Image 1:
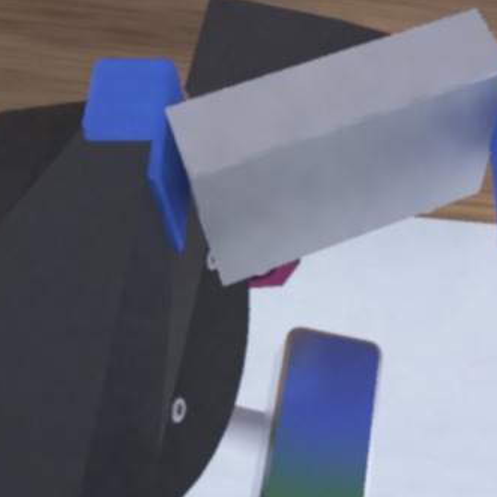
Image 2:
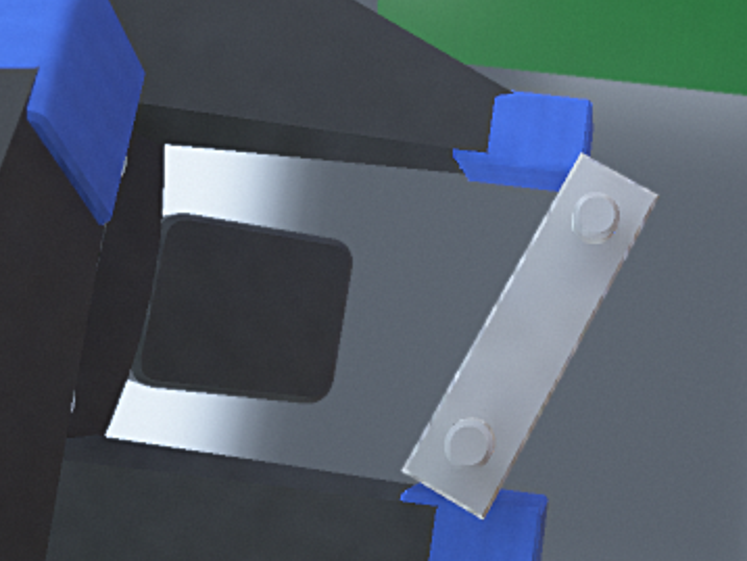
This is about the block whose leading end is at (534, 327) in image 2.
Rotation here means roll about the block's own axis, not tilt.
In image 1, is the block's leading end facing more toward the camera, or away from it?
away
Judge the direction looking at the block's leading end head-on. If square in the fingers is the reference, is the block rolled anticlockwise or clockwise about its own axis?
clockwise
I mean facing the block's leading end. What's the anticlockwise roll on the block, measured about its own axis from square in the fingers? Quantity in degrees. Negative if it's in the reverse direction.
-22.0
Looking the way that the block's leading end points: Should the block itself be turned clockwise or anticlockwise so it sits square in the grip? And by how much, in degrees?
clockwise, 22.0°
